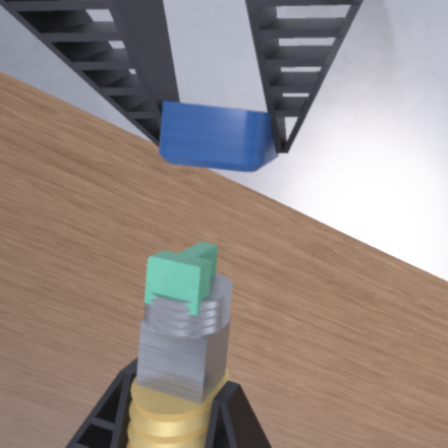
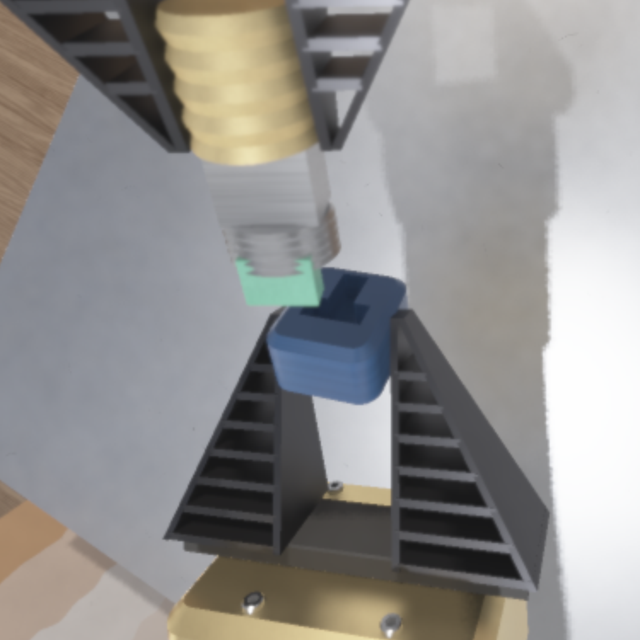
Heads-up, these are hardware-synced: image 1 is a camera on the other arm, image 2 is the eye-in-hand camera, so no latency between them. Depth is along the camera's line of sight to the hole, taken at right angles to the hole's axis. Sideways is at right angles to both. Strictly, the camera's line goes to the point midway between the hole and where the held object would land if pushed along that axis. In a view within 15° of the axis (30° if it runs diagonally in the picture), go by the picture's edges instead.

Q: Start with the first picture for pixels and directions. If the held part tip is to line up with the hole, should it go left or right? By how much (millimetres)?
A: Right, 7 mm
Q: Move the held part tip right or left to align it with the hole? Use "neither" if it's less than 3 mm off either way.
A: Right
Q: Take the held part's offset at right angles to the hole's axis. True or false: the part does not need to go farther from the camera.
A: False
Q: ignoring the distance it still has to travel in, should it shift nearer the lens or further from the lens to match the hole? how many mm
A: further from the lens, 18 mm
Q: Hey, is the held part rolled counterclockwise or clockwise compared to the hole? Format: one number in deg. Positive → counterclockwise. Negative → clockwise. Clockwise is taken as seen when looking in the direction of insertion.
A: 13.0
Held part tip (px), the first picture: [193, 251]
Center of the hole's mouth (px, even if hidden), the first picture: [228, 160]
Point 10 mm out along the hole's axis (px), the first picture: [225, 193]
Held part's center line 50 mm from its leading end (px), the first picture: [177, 435]
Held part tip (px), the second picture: [293, 282]
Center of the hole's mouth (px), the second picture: [343, 296]
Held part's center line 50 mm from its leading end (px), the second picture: [242, 50]
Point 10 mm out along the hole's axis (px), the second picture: [337, 265]
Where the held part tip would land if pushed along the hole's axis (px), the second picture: [309, 355]
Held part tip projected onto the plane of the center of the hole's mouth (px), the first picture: [200, 170]
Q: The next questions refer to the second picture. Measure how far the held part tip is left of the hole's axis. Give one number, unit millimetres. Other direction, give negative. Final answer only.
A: 10
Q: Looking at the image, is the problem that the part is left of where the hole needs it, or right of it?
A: It's left of it.
